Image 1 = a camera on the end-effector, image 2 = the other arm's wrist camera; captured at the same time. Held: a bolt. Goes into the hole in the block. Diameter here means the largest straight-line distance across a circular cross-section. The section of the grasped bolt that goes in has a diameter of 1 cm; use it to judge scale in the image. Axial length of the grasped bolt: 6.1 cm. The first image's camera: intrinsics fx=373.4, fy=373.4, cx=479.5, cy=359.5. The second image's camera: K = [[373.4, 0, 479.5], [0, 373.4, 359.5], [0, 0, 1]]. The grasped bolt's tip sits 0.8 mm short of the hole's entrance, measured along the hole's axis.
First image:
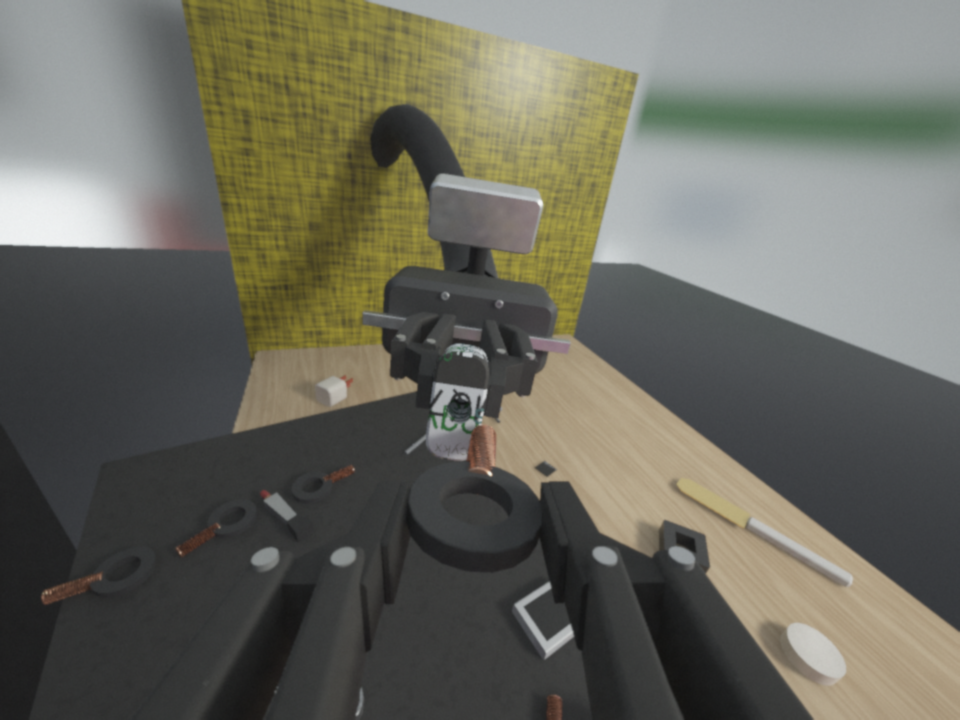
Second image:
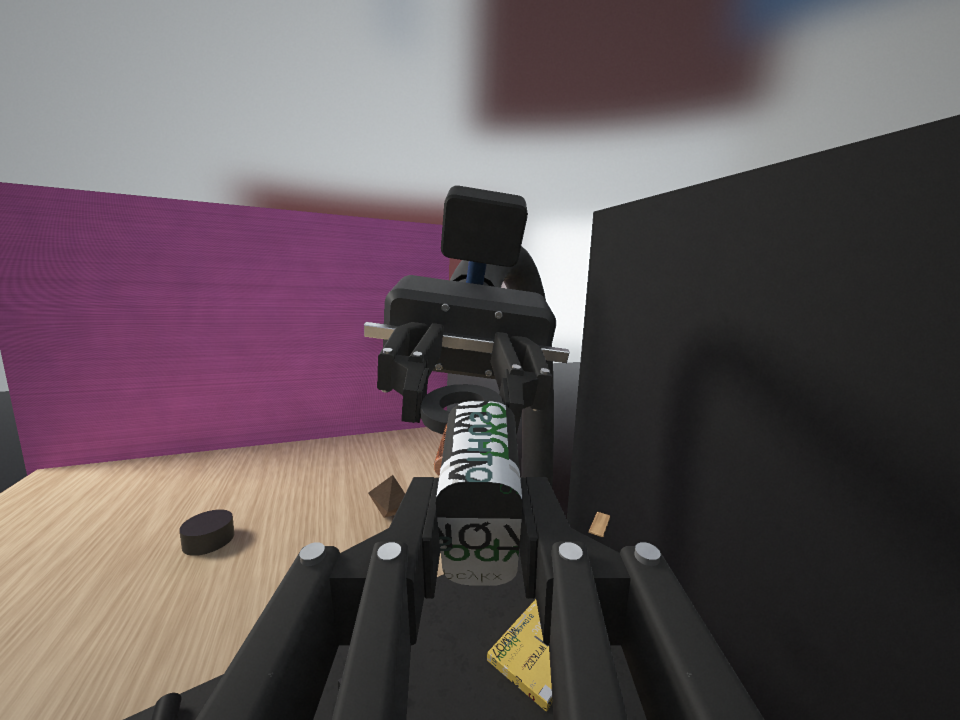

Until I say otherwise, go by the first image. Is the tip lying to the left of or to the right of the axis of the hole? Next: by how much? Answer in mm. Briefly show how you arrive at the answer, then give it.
Tip at (483, 435), hole at (458, 411)
Gap along the axis ≈ 0.8 mm
Pushed straight in, it lands at (483, 434)
Its miss has a component of 26.0 px right
Scale that way ≈ 2.59 px/mm
Offset = 26.0 / 2.59 = 10.0 mm
Final answer: Right, 10.0 mm
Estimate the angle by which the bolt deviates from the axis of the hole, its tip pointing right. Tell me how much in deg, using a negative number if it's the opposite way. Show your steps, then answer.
Tip at (483, 435)
50 mm back along its center line: (472, 527)
If it were straight, that would be at (487, 501)
The difference has a component of 13.4 px left
At about 3.93 px/mm, that's 13.4 / 3.93 = 3.4 mm
Its tail end leans asin(3.4 / 50) = 4° that way, so its tip points right
Final answer: 4
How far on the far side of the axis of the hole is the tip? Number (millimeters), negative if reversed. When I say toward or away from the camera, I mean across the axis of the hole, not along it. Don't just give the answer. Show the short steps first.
The first image: tip at (483, 435), hole at (458, 411)
The second image: tip at (447, 468), hole at (478, 453)
Let g be the gap along the axis, d the offset away from the first image's camera, and s the offset to the right in the first image
s ≈ 10.0 mm
In the first image it looks 7.5 mm out along the axis: 0.27 g + 0.95 d - 0.12 s = 7.5
In the second image it looks -5.2 mm out along the axis: 0.71 g - 0.71 d + 0.05 s = -5.2
Solving: g = 0.9 mm, d = 8.9 mm
Final answer: 8.9
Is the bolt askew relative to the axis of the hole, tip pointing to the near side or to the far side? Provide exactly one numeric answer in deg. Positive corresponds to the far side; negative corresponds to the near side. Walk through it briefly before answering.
If it were straight, the bolt would be seen about 19° from end-on
It's seen about 28° from end-on
Its tail end leans 28 - 19 = 9° to the far side, so its tip points to the near side
Final answer: -9
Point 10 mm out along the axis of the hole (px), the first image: (457, 418)
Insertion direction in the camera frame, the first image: [-0.01, -0.14, 0.99]
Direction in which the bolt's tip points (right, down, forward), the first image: [0.07, -0.28, 0.96]
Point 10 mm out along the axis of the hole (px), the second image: (479, 433)
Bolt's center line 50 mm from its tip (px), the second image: (464, 399)
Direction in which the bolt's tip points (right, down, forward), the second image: [-0.08, 0.37, -0.92]
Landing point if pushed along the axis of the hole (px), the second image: (447, 470)
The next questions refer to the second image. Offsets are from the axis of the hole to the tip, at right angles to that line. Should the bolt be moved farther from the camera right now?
No
